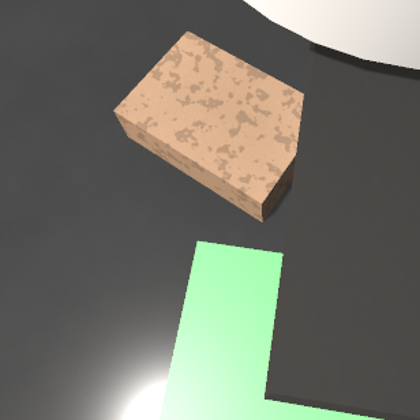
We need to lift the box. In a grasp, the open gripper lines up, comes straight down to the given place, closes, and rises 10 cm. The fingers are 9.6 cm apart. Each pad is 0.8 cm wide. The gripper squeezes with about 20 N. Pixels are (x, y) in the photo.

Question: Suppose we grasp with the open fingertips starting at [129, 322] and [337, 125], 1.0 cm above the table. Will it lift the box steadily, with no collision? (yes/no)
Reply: no
